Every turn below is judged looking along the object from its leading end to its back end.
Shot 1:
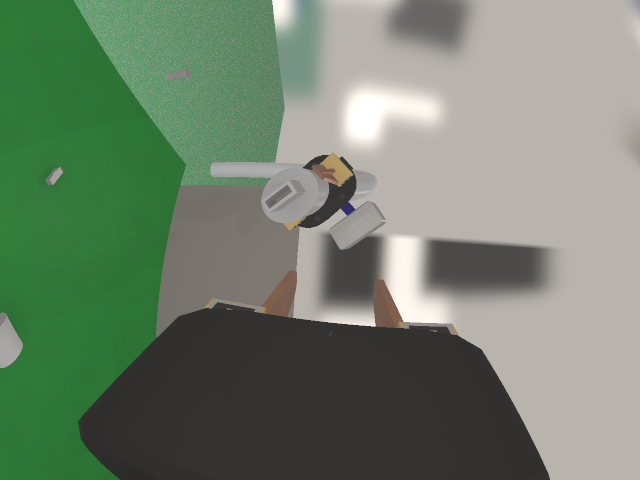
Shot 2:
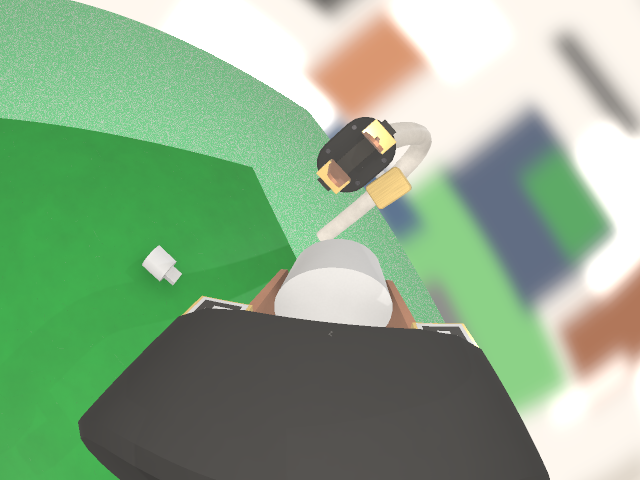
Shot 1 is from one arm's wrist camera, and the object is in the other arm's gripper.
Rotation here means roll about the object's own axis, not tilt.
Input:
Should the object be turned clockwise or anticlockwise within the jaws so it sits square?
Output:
Anticlockwise
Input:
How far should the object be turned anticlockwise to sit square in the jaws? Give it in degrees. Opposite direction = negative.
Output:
8
